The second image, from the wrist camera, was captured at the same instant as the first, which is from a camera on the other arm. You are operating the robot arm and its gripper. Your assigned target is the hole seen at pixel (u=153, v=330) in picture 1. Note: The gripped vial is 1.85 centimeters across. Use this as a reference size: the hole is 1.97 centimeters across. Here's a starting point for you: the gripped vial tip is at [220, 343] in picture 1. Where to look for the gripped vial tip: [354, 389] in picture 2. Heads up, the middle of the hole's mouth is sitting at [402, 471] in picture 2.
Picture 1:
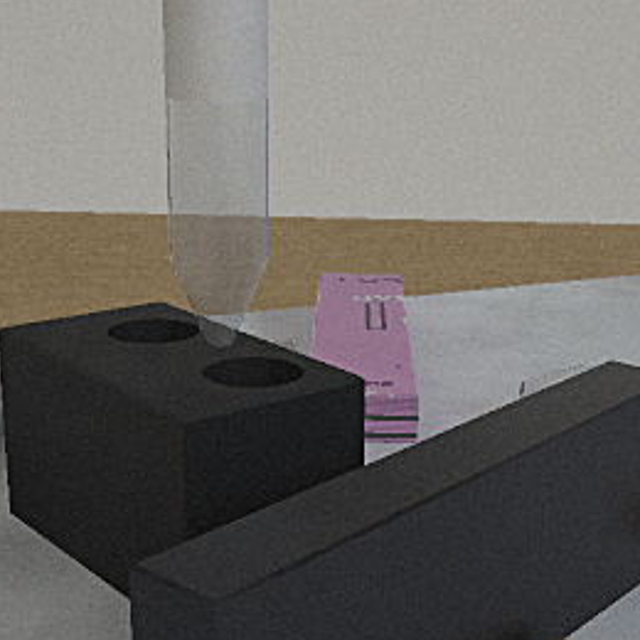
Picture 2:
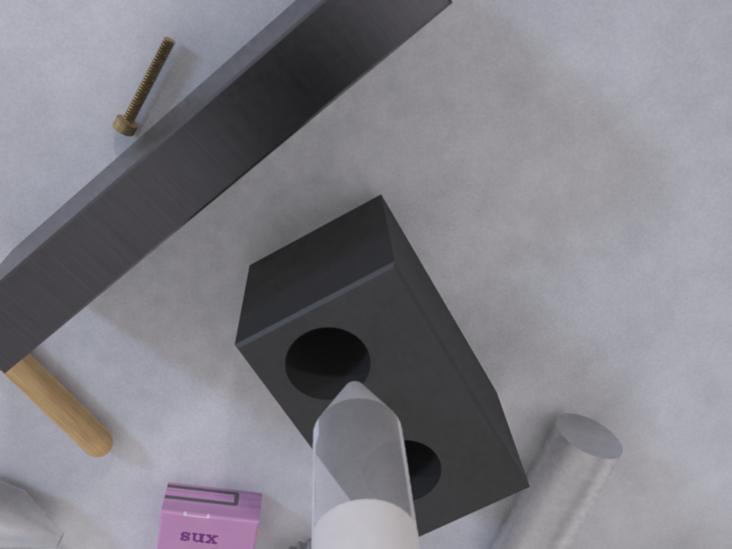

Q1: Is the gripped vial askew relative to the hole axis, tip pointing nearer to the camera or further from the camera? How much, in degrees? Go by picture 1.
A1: 0°
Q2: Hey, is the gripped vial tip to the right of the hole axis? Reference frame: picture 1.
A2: yes
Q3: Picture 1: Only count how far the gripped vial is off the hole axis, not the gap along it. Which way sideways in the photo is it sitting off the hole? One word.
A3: right
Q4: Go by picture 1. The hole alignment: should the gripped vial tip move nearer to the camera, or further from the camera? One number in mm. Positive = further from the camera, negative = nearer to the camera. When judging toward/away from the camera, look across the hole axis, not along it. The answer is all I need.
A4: 27.3
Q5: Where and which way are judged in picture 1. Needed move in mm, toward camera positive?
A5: -27.3 mm
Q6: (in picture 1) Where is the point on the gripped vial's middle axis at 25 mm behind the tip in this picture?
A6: [218, 214]
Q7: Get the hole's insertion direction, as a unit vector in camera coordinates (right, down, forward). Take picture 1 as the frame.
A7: [-0.02, 0.95, 0.31]
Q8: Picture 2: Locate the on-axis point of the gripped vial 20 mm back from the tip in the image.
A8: [358, 445]
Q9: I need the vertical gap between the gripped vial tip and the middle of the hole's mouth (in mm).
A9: 4.8
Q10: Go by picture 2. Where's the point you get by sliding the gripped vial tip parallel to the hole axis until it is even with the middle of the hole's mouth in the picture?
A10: [353, 378]
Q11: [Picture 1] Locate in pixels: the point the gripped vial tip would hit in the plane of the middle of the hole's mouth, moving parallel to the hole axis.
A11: [220, 367]
